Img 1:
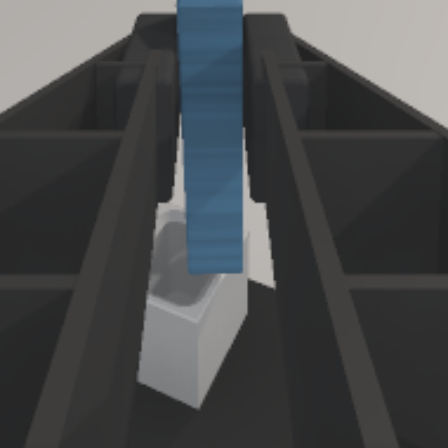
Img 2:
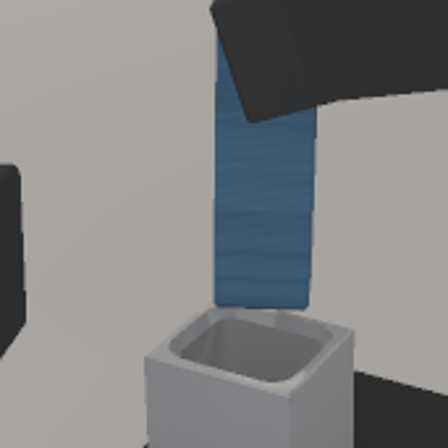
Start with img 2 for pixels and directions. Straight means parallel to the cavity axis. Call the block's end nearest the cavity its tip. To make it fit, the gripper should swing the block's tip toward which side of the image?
Right

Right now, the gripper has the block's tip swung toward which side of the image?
Left

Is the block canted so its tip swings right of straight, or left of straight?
Left

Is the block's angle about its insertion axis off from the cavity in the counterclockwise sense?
Yes.

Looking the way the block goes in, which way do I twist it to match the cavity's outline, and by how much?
Clockwise, 25°

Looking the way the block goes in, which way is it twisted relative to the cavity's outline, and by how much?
Counterclockwise, 25°

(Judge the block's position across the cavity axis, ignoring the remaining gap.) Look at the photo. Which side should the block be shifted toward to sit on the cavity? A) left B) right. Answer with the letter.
A

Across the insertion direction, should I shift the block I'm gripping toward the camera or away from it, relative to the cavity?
I should shift it toward the camera.

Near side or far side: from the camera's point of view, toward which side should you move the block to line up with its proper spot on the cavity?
Near side
